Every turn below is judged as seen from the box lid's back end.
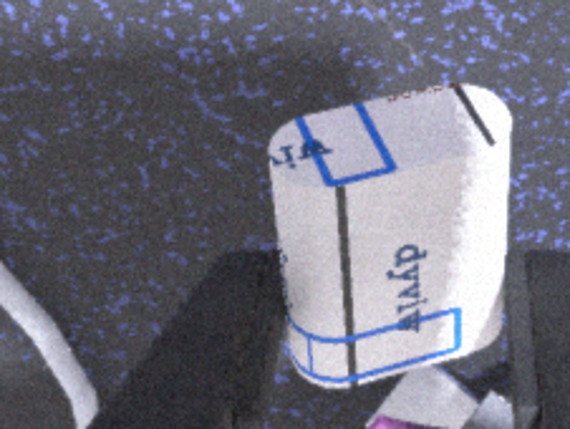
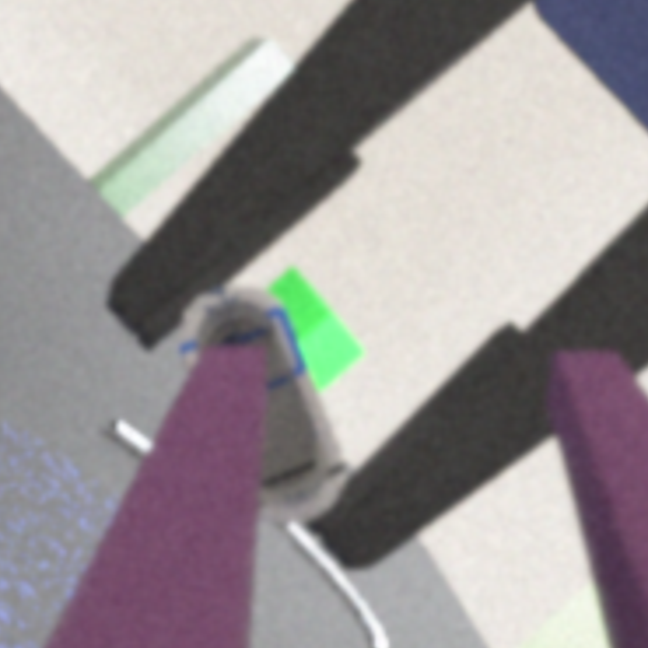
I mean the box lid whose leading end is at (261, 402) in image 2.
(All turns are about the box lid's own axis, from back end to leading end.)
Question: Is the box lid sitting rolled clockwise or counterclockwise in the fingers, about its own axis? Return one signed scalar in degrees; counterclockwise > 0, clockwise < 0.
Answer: +21
